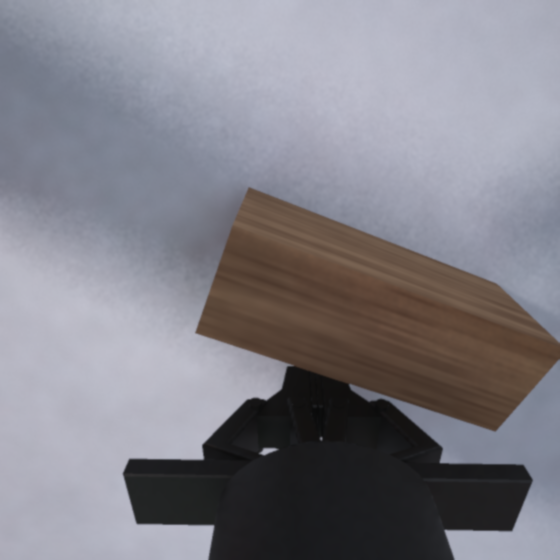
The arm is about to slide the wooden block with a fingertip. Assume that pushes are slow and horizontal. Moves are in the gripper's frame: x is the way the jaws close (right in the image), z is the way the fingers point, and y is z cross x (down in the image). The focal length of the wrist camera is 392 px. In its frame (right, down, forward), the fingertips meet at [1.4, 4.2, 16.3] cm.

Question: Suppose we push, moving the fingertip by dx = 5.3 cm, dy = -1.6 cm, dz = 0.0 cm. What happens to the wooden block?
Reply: It slides, and turns counterclockwise by about 25° (seen from above).

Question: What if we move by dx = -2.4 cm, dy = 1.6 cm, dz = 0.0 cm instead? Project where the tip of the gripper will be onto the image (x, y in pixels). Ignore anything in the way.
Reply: [257, 410]

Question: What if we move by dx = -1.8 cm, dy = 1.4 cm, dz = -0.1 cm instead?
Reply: [270, 408]
